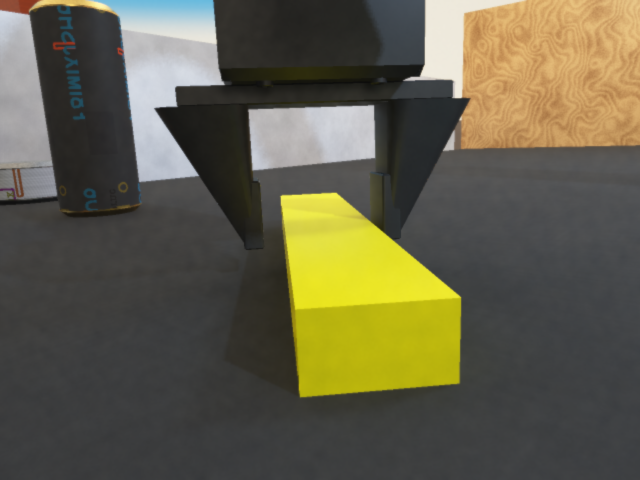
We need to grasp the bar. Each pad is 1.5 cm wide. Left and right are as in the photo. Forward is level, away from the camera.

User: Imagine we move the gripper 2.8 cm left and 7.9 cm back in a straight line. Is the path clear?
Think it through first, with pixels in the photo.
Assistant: Path of the gripper's tip: [320, 239] to [173, 331]
Height above the table: 1.0 cm to 1.0 cm
After 0.7 cm, a finger hits the bar at [365, 218].
Answer: No
